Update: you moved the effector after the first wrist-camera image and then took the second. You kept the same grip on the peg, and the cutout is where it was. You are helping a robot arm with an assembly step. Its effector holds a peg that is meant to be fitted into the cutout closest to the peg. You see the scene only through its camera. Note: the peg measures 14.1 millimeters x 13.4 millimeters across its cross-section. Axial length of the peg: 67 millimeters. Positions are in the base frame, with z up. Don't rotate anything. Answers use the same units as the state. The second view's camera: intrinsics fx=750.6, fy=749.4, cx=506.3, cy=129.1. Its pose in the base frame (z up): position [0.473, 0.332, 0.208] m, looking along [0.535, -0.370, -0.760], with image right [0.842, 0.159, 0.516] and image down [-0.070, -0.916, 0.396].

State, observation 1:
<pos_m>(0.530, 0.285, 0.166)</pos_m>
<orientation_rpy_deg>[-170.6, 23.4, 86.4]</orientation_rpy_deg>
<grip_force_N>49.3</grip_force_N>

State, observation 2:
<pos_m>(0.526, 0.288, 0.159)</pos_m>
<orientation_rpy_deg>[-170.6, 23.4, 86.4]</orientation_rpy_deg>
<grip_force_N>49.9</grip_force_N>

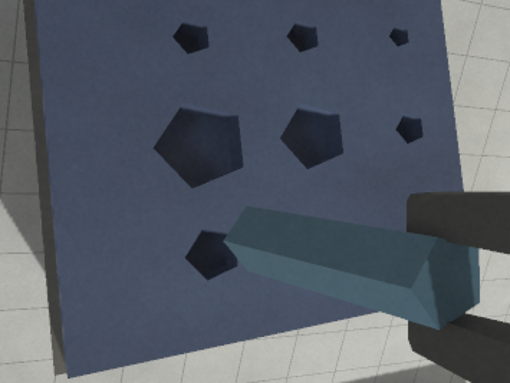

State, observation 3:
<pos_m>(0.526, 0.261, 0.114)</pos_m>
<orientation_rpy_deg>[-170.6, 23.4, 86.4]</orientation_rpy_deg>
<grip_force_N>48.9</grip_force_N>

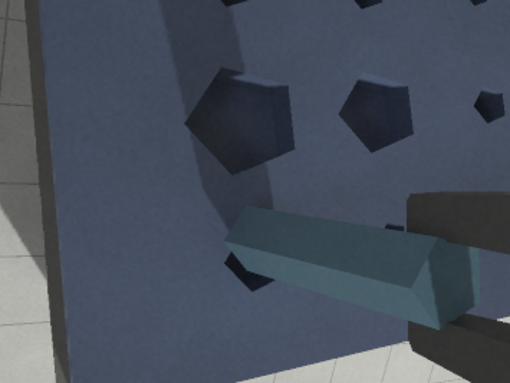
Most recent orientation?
[-170.6, 23.4, 86.4]
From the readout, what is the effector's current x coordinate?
0.526 m
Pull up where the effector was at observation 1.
(0.530, 0.285, 0.166)
